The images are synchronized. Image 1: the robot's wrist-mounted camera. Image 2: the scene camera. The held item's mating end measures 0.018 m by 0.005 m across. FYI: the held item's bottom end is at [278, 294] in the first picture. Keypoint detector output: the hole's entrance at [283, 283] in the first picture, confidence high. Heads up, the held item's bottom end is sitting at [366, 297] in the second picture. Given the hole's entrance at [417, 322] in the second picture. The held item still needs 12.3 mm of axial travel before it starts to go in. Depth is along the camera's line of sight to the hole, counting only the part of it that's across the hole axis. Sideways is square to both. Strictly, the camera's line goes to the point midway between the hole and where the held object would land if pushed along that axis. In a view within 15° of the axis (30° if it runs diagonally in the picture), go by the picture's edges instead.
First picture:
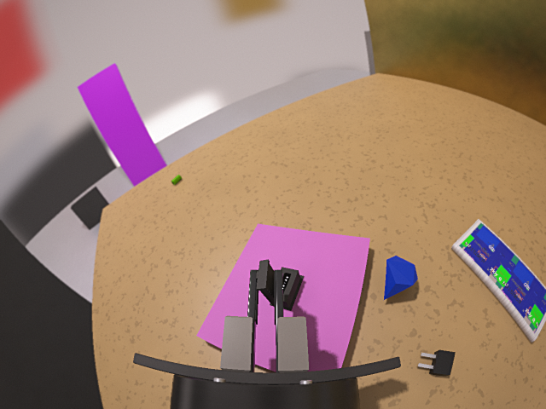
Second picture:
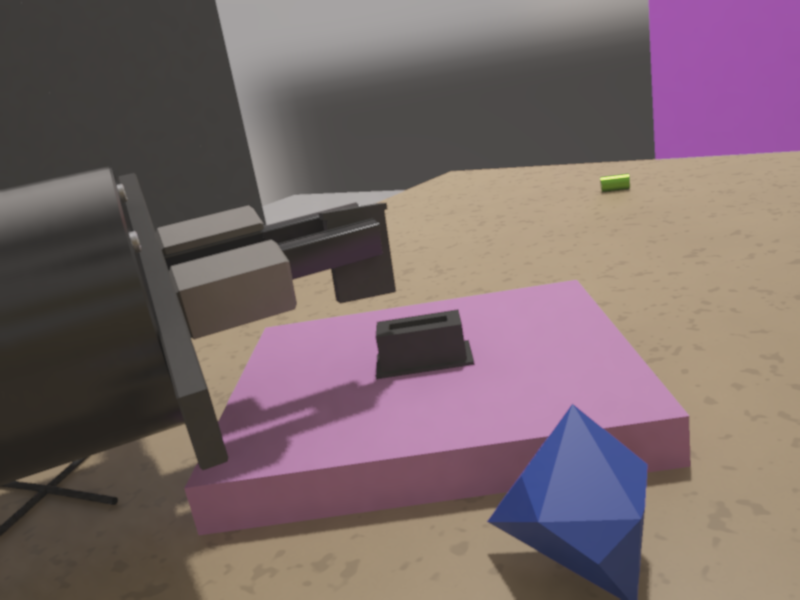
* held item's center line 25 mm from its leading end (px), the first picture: [263, 275]
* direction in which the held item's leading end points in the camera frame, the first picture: [0.34, 0.74, 0.58]
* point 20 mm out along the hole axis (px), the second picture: [407, 261]
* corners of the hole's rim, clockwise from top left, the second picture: [388, 324], [446, 315], [447, 321], [388, 330]
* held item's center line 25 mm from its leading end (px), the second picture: [353, 214]
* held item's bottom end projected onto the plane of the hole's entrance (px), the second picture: [373, 334]
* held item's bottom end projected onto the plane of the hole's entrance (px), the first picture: [282, 301]

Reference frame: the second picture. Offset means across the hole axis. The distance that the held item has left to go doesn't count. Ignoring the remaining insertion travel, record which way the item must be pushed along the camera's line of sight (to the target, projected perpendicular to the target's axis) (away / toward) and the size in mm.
Away, 3.3 mm

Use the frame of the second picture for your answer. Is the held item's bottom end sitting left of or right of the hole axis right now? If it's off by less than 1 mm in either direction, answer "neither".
left

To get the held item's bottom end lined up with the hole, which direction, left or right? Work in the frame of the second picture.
right

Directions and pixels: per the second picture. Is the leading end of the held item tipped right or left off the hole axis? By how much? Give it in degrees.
left, 2°

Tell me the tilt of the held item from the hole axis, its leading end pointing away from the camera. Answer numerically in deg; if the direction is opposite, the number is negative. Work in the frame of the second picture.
-7

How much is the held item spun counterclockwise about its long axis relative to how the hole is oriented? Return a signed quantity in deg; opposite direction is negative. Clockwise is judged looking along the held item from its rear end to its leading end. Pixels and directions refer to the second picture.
20

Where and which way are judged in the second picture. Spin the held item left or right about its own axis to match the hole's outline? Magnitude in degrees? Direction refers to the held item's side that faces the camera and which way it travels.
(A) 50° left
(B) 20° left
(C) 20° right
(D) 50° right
B
